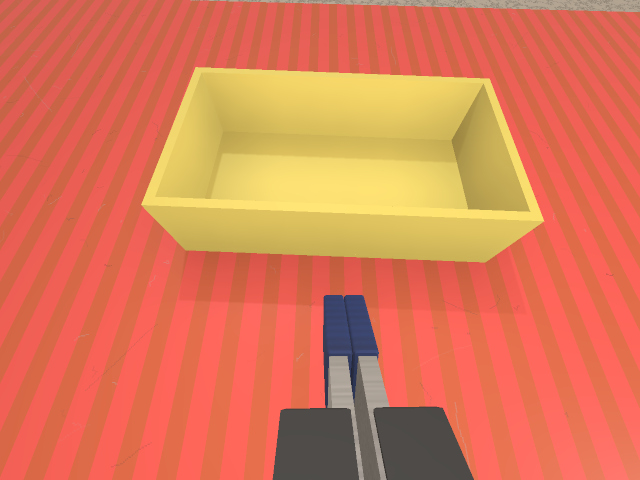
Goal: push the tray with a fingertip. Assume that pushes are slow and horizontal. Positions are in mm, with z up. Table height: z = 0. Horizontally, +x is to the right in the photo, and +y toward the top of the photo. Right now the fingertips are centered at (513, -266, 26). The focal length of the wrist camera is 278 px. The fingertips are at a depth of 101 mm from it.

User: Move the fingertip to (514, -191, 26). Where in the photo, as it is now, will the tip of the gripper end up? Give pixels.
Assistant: (337, 163)

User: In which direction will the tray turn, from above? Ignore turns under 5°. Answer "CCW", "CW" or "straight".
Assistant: straight
